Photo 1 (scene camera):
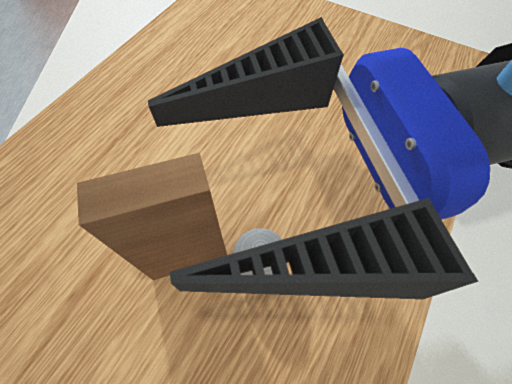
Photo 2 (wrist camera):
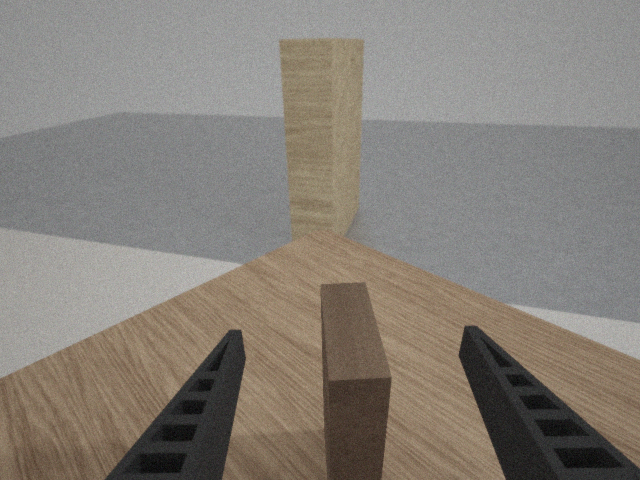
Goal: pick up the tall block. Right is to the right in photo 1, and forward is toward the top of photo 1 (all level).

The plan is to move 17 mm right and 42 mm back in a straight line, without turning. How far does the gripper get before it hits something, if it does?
About 31 mm
